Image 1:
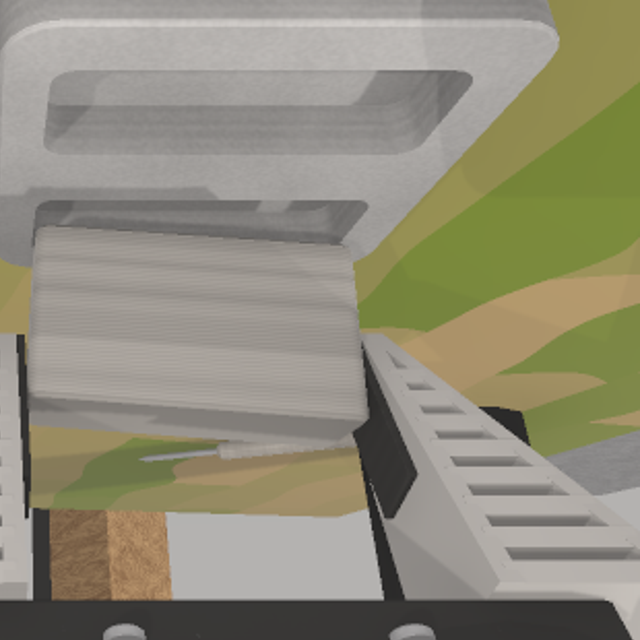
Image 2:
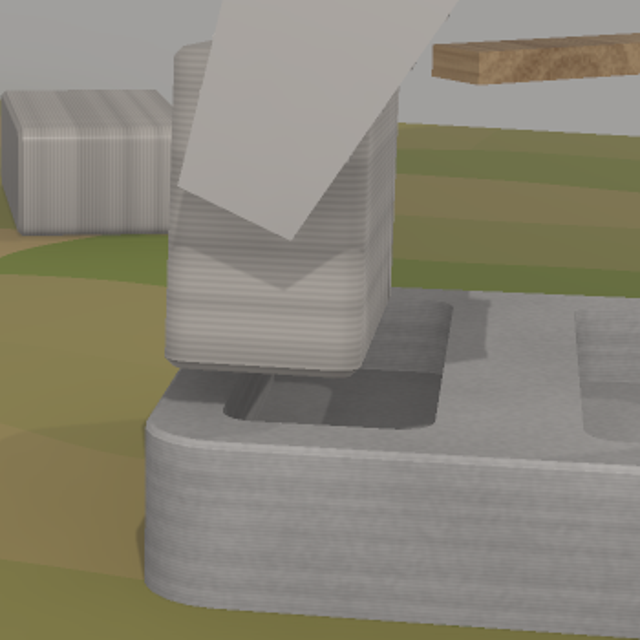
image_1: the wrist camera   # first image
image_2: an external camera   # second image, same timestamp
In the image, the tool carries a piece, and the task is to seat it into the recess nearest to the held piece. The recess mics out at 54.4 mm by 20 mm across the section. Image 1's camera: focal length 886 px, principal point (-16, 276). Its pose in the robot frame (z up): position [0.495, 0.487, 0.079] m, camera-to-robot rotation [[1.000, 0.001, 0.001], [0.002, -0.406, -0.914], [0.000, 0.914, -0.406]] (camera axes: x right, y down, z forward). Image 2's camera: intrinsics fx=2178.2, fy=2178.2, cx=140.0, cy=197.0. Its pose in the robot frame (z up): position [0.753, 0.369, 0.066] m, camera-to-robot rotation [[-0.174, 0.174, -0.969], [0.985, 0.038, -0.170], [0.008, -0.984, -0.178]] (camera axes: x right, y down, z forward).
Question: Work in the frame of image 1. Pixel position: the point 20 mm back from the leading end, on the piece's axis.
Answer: (186, 363)
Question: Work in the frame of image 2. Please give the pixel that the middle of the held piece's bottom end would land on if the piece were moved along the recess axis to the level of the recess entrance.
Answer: (287, 350)
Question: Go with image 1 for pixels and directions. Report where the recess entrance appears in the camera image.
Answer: (192, 228)
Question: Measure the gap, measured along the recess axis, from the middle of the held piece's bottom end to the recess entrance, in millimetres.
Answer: 2.2
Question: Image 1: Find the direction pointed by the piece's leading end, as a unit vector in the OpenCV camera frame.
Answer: [0.08, -0.91, 0.41]
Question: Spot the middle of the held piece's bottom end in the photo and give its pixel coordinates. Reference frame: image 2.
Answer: (288, 330)
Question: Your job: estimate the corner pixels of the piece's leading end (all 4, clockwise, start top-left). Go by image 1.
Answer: (41, 223), (349, 244), (314, 285), (36, 266)
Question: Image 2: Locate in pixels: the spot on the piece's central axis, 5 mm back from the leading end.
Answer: (289, 282)
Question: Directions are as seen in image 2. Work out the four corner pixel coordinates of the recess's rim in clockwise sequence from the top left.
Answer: (282, 293), (454, 301), (433, 431), (217, 419)
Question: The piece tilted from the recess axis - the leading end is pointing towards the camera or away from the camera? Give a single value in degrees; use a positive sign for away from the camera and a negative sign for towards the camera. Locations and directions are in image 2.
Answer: -4
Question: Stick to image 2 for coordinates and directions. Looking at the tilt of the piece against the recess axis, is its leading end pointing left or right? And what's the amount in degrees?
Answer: 1 degree left
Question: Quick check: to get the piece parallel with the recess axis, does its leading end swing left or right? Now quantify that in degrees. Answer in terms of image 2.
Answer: 1 degree right
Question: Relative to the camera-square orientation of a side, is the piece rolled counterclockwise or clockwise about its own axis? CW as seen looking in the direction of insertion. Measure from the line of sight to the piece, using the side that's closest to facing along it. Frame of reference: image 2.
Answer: clockwise
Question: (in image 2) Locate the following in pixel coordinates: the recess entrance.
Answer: (348, 353)
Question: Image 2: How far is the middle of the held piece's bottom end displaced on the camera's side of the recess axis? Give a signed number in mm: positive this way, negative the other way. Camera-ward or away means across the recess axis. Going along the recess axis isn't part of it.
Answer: -0.9
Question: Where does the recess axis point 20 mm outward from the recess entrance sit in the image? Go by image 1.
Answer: (204, 338)
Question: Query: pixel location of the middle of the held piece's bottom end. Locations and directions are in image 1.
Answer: (184, 255)
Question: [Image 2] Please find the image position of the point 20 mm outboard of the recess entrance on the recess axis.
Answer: (353, 165)
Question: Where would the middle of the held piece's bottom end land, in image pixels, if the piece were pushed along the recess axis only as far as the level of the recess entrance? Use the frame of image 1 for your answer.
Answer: (183, 244)
